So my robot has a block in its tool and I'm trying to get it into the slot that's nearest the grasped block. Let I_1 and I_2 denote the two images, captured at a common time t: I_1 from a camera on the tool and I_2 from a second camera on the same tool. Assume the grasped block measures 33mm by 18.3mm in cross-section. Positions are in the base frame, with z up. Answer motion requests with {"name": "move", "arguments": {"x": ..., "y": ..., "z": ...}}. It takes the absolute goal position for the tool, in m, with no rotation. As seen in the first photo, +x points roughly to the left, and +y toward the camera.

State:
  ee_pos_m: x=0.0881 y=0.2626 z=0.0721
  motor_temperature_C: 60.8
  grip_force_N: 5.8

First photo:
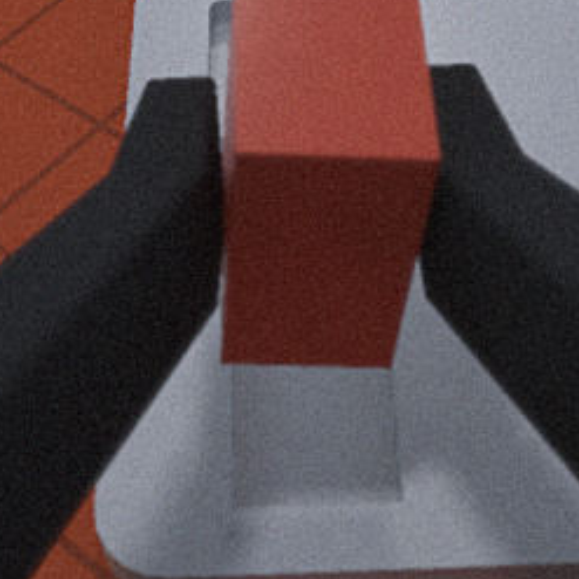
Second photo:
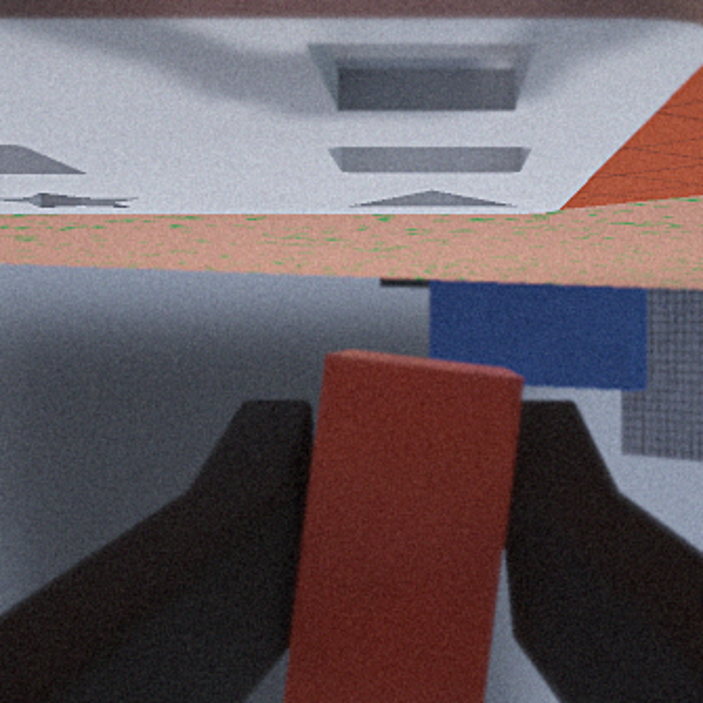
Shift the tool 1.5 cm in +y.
{"name": "move", "arguments": {"x": 0.0881, "y": 0.2776, "z": 0.0721}}
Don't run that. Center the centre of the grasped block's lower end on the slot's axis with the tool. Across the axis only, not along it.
{"name": "move", "arguments": {"x": 0.0878, "y": 0.2616, "z": 0.0721}}
